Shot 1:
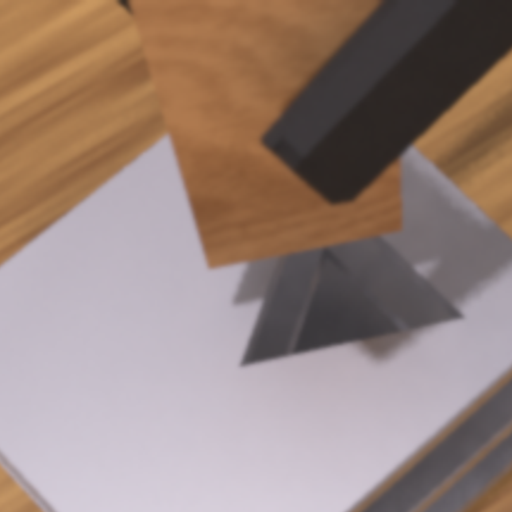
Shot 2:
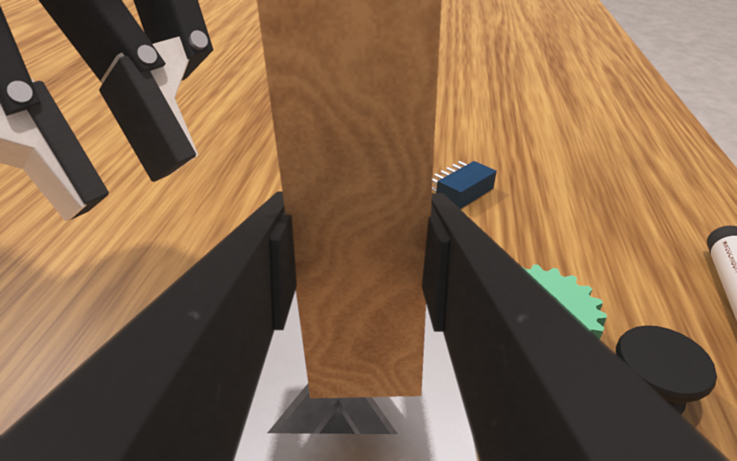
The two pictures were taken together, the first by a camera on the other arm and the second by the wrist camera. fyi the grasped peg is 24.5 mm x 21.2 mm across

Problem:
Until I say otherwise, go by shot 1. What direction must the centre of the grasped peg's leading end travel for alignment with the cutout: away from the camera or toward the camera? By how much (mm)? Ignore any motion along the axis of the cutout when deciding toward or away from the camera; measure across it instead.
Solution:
Toward, 6.5 mm
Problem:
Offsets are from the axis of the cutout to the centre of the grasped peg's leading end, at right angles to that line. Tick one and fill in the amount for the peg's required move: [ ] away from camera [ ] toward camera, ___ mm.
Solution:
Toward camera, 6.5 mm
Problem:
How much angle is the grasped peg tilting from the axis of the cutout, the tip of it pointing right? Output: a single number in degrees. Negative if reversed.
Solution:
-1
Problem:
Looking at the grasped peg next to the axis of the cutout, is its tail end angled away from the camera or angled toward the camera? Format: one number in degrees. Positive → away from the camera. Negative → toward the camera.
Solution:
-2
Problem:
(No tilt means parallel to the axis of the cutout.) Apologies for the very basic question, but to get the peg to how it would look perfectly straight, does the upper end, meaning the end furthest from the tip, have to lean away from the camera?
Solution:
Yes
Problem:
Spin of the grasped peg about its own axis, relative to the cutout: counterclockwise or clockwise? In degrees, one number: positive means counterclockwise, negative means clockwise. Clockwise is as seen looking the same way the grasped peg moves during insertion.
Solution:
0
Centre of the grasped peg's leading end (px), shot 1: (294, 199)
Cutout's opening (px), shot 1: (338, 283)
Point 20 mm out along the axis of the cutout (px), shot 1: (326, 207)
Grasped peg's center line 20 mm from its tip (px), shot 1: (281, 115)
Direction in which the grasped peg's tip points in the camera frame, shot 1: [-0.05, 0.25, 0.97]
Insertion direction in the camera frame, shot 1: [-0.02, 0.28, 0.96]
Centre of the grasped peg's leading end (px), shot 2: (365, 371)
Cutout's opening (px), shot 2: (334, 402)
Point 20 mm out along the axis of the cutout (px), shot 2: (332, 345)
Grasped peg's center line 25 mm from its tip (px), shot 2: (362, 290)
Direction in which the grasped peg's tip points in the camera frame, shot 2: [0.02, 0.81, 0.58]
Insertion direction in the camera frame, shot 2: [-0.02, 0.81, 0.58]
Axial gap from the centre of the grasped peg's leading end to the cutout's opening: 11.7 mm
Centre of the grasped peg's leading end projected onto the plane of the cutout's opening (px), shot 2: (364, 403)
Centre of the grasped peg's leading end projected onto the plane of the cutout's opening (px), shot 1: (303, 243)
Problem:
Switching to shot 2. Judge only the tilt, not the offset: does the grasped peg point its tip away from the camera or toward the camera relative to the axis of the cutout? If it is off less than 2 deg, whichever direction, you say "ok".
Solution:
ok
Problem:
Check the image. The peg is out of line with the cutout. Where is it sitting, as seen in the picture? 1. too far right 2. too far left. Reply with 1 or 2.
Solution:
1
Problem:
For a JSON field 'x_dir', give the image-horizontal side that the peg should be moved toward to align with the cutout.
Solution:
left
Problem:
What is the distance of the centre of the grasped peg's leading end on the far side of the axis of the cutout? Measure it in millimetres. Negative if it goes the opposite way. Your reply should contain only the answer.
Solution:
-0.6
